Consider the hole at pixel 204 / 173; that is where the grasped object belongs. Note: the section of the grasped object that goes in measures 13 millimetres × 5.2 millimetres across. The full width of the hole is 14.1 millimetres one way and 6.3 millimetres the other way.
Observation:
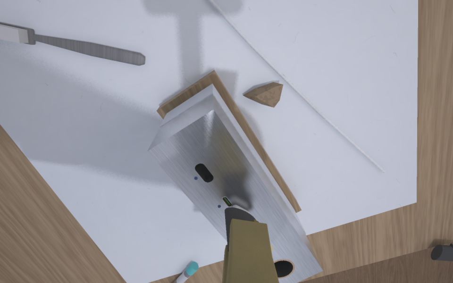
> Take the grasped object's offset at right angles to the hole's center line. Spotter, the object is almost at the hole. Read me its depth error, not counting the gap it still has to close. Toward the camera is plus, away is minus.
-29.0 mm

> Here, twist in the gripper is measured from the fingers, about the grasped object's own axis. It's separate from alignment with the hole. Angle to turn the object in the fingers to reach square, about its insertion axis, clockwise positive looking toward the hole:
-27°

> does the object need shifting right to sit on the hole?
no

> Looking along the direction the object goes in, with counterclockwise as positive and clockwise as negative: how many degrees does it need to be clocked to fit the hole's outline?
-23°
